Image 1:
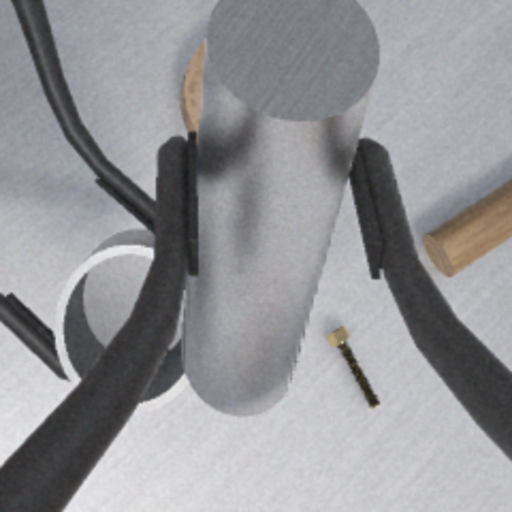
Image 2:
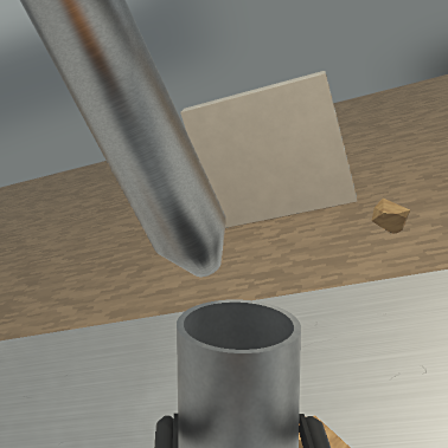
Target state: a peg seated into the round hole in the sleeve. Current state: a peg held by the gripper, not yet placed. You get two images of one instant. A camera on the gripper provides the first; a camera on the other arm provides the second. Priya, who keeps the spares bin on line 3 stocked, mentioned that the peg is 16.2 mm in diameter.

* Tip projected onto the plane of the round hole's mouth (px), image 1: x=232, y=370
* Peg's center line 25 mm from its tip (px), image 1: x=245, y=310
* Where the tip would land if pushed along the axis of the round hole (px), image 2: x=207, y=292

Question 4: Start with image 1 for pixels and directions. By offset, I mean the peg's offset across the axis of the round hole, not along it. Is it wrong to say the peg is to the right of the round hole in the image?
No

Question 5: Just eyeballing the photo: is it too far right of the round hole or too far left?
It's too far right.
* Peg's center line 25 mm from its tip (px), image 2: x=158, y=170
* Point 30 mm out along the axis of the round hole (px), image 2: x=238, y=168
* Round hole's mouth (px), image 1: x=129, y=327
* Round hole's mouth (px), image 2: x=238, y=323
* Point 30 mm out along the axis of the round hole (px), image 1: x=120, y=360

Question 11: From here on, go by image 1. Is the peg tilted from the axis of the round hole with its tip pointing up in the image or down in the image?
Down

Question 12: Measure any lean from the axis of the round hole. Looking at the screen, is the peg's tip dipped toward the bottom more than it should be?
Yes
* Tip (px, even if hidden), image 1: x=233, y=377
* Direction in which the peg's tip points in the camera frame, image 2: [0.40, 0.82, 0.41]

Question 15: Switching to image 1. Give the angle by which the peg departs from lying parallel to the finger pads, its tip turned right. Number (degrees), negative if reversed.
-2

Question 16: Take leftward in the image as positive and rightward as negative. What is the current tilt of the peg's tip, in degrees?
2°

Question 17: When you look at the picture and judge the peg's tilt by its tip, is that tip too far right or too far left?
The tip is too far left.

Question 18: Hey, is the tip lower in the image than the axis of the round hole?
Yes

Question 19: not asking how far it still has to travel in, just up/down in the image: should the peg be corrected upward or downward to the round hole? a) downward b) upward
b
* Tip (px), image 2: x=206, y=266
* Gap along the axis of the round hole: 5.8 mm
